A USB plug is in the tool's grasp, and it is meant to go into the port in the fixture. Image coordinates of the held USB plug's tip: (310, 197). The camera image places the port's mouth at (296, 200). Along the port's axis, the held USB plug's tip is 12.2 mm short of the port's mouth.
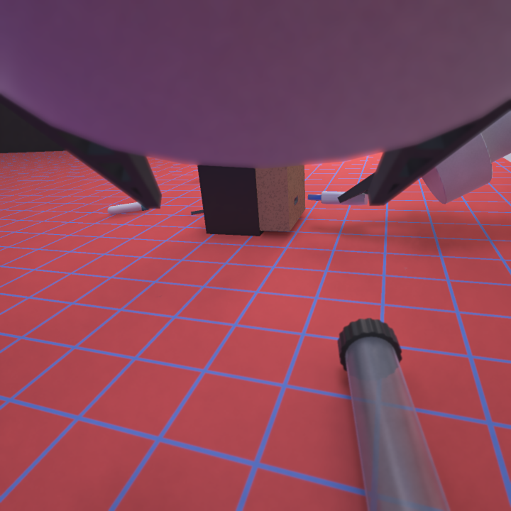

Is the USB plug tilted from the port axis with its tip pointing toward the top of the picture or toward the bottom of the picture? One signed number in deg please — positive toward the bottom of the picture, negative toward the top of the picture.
-1
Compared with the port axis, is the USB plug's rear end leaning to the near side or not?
yes
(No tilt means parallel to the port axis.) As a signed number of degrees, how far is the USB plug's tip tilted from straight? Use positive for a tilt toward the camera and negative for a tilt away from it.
-8°
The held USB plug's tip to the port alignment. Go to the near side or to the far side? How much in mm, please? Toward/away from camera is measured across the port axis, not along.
Unclear from this view: probably between 11 mm to the near side and 5 mm to the far side. I'd look again from closer, or from another side.
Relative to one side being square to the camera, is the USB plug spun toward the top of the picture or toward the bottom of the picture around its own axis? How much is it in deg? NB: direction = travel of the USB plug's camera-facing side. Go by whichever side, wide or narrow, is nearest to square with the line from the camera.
Unclear from this view: somewhere between 18° up and 14° down. A closer look or another angle would help.
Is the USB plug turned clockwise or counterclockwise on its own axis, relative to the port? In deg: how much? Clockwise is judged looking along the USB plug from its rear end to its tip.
Unclear from this view: probably between 33° clockwise and 1° clockwise. I'd look again from closer, or from another side.
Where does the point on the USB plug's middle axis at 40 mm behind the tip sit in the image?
(359, 199)
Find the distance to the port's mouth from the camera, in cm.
31.6 cm
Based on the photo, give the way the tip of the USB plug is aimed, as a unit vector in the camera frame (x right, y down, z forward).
[-0.89, -0.10, 0.44]
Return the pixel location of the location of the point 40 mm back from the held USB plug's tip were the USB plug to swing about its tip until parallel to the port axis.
(360, 197)
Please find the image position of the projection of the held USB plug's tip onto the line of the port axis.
(310, 200)
